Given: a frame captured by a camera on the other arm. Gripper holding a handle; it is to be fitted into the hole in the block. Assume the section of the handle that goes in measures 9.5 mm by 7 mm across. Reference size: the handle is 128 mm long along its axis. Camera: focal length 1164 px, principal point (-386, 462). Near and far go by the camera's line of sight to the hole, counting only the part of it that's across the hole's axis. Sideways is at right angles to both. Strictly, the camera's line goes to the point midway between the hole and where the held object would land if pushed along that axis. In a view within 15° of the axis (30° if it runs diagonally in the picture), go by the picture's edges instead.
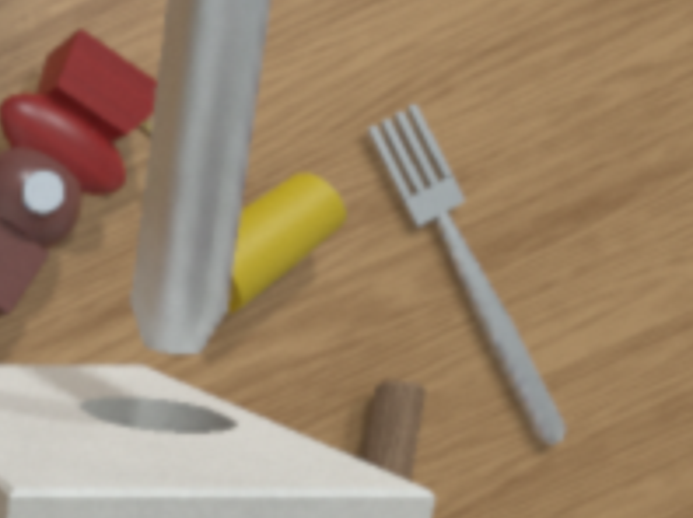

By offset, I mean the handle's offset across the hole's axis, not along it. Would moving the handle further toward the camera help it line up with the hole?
No
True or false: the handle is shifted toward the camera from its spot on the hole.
True
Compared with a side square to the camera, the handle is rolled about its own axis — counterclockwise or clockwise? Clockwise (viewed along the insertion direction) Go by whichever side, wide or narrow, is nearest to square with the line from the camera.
counterclockwise
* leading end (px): (172, 348)
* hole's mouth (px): (155, 414)
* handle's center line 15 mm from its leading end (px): (194, 182)
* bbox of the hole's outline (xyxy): [80, 397, 237, 433]
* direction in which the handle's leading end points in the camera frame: [0.00, 0.96, 0.27]
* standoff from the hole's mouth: 8 mm
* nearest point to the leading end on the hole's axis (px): (165, 336)
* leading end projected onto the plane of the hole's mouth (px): (161, 429)
